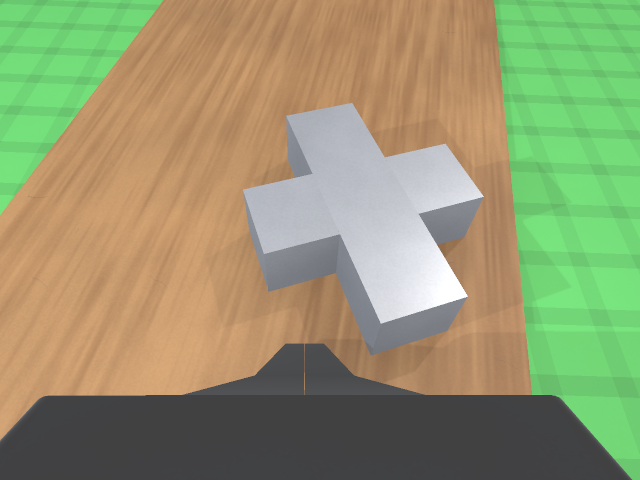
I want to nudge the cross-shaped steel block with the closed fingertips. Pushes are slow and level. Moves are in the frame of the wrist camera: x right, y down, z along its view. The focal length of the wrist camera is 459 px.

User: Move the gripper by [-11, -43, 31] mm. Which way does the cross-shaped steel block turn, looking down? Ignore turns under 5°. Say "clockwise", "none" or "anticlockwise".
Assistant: clockwise

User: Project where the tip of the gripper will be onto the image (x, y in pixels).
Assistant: [278, 219]

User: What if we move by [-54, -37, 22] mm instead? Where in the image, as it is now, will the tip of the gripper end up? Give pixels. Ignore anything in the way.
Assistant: [160, 236]

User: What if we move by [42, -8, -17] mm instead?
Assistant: [448, 335]

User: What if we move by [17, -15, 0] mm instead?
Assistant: [357, 302]
